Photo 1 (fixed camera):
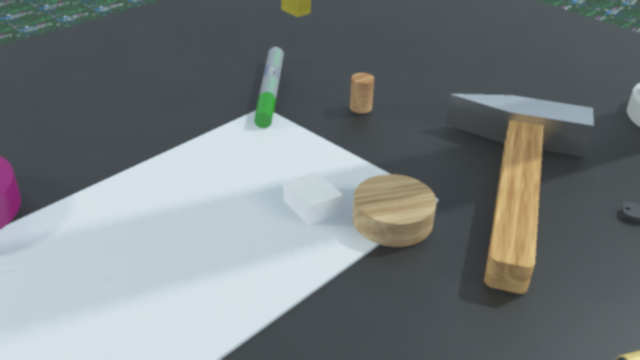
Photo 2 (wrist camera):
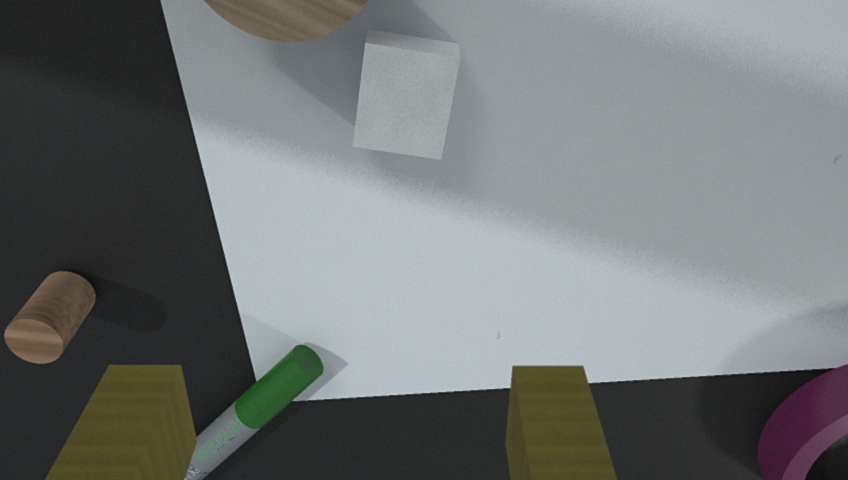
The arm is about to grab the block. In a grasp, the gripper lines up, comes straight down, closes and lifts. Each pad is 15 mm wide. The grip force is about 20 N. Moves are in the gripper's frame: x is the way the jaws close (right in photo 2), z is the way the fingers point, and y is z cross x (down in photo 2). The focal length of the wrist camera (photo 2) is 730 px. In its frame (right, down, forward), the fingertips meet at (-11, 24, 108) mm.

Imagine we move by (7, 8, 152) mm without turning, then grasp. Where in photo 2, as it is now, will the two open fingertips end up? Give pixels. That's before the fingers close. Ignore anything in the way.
(338, 102) and (480, 103)

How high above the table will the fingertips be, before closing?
13 mm

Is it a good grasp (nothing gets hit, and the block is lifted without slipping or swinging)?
Yes.

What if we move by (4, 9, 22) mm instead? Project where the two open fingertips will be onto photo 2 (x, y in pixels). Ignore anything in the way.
(254, 354) and (516, 354)

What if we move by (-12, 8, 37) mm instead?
(187, 301) and (427, 301)
